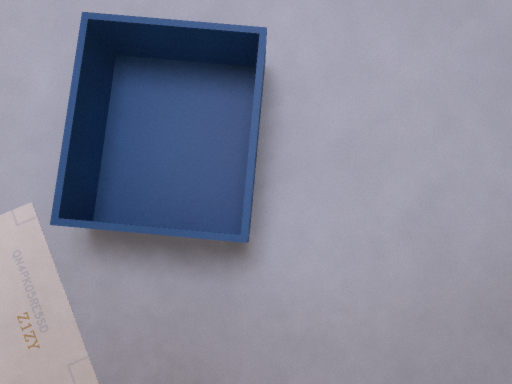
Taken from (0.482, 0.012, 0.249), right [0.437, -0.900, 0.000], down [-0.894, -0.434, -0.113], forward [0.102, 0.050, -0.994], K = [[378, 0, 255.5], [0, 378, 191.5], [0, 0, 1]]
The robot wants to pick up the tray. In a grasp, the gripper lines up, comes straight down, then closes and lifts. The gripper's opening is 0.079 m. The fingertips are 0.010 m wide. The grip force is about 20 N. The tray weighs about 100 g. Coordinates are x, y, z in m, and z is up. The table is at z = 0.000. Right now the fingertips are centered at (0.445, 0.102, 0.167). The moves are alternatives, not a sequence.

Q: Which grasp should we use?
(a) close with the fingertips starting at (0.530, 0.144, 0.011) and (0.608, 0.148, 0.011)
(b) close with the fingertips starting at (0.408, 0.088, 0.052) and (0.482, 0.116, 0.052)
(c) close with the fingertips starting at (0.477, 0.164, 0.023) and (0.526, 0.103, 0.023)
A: (c)

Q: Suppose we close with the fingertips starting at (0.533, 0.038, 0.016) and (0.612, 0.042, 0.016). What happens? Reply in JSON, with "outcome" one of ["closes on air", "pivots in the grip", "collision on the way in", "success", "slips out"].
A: {"outcome": "collision on the way in"}

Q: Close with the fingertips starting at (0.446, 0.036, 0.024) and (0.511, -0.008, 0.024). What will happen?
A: It slips out as the fingers close.

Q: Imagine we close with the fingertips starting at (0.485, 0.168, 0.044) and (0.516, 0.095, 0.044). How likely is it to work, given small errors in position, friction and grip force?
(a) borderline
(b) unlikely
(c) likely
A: a
